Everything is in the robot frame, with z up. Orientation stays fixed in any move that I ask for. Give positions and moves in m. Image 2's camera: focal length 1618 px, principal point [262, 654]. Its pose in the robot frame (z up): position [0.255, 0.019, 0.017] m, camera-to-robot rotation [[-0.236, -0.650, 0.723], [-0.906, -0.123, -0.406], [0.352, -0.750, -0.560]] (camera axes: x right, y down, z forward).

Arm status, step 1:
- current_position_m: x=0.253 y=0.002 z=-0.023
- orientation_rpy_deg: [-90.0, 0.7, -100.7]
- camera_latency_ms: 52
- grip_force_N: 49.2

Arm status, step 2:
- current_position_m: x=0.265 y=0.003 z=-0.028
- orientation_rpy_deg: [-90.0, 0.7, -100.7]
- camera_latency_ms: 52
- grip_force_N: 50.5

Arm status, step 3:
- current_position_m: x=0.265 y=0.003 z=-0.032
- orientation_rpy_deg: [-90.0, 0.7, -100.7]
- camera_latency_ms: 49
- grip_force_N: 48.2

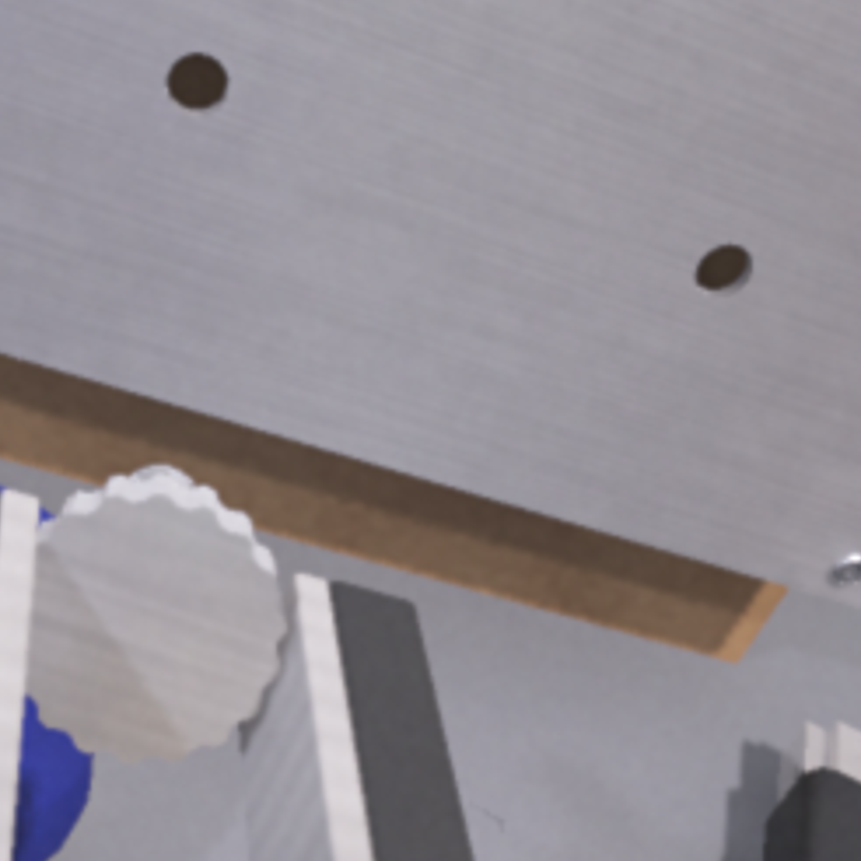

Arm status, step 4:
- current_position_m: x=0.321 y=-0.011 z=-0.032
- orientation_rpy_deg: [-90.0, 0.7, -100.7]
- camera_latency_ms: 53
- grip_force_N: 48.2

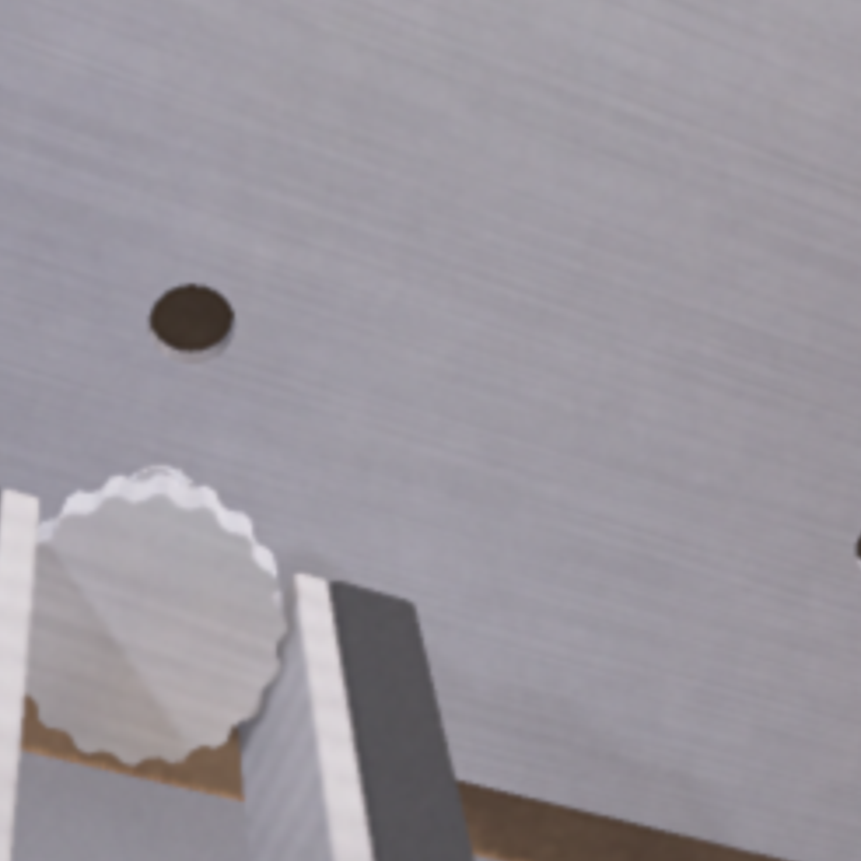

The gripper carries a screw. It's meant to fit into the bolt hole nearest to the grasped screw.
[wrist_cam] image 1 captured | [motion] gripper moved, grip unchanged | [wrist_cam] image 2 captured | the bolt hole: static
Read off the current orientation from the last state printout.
[-90.0, 0.7, -100.7]
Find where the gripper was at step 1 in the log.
x=0.253 y=0.002 z=-0.023
